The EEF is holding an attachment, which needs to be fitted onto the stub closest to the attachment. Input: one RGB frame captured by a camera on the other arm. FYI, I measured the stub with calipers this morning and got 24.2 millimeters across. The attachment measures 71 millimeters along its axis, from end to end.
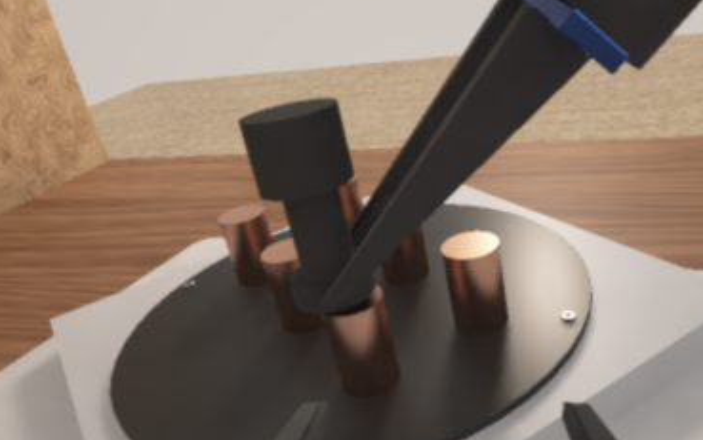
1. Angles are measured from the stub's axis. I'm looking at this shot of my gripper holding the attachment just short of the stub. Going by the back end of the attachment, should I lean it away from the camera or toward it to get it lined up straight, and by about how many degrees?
Toward the camera, 4.3°
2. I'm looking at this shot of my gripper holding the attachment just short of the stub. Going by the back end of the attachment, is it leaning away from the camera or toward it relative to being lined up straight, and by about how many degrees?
Away from the camera, 4.3°
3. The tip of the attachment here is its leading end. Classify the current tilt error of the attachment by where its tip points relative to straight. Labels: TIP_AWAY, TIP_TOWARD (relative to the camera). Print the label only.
TIP_TOWARD
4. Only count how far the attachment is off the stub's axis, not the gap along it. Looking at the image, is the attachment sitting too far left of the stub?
Yes
